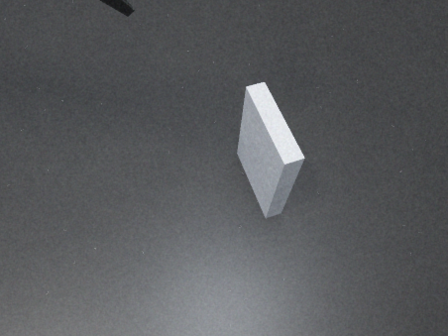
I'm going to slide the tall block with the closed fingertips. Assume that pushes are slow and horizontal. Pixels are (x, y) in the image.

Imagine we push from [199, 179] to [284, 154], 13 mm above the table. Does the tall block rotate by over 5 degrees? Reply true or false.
true
